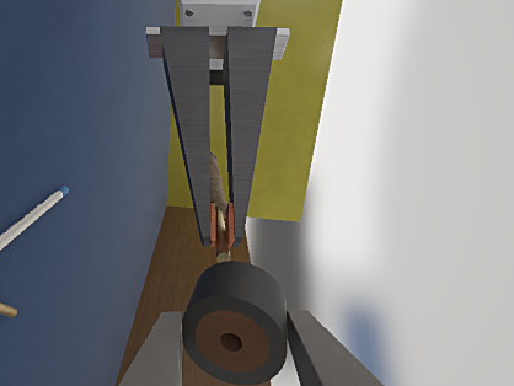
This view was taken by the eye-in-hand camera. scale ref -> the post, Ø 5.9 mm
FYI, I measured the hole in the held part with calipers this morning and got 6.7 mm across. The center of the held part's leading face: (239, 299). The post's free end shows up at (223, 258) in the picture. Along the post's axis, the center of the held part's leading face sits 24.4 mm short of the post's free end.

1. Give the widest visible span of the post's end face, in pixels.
14 px

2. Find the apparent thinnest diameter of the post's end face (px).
12 px

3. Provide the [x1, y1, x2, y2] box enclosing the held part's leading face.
[195, 259, 286, 337]

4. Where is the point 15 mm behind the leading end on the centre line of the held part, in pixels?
(233, 332)

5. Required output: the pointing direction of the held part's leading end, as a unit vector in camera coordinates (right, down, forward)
[0.28, -0.26, 0.92]

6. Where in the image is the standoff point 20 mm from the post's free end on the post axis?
(228, 290)

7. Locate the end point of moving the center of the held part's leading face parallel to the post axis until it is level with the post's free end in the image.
(231, 259)

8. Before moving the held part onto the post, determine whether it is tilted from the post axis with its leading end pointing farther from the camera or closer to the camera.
Farther

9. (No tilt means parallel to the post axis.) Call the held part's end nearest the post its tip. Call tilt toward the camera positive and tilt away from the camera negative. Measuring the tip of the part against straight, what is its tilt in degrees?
-3°

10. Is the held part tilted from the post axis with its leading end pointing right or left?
Right

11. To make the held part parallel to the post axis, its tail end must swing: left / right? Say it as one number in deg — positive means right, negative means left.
15

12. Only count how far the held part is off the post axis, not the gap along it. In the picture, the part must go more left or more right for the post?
More left

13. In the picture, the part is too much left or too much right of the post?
Too much right
